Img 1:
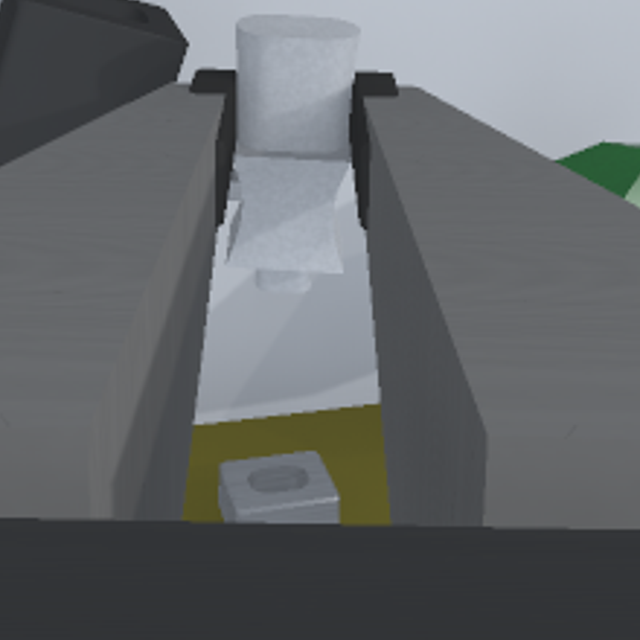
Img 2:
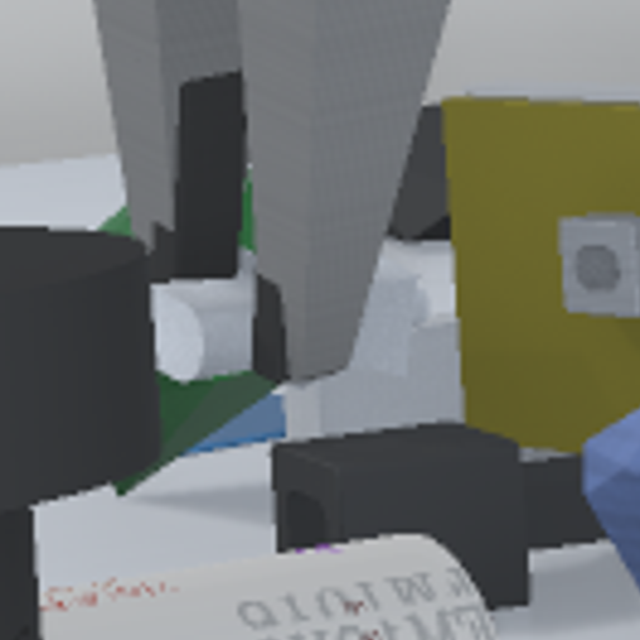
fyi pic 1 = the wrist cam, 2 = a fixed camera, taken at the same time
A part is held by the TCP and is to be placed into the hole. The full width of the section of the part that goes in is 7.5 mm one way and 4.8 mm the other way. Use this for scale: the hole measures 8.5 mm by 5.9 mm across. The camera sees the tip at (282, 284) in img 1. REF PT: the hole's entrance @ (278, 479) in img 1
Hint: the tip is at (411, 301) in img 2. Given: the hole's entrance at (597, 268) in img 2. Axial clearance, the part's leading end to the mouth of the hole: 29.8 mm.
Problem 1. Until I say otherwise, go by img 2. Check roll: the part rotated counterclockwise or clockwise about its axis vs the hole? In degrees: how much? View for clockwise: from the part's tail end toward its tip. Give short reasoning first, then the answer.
Across its tip, its midline runs from (408, 320) to (413, 283)
Matched to the hole, that would run from (412, 321) to (410, 282)
So it's rolled about 15° clockwise
Final answer: clockwise, 15°

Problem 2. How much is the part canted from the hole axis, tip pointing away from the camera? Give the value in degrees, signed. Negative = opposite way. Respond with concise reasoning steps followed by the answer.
If it were straight, the part would be seen about 53° from end-on
It's seen about 53° from end-on
Its tail end leans 53 - 53 = 0°
Final answer: 0

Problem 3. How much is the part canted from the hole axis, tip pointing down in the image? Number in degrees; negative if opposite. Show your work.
Tip at (411, 301)
30 mm back along its center line: (206, 327)
If it were straight, that would be at (210, 336)
The difference has a component of 9.1 px up in the image
At about 8.46 px/mm, that's 9.1 / 8.46 = 1.1 mm
Its tail end leans asin(1.1 / 30) = 2° that way, so its tip points down in the image
Final answer: 2
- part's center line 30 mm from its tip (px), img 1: (295, 71)
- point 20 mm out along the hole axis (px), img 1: (282, 349)
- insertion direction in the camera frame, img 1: [-0.03, 0.96, 0.27]
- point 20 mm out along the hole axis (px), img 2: (472, 290)
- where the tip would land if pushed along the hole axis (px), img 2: (598, 269)
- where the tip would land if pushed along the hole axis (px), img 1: (276, 478)
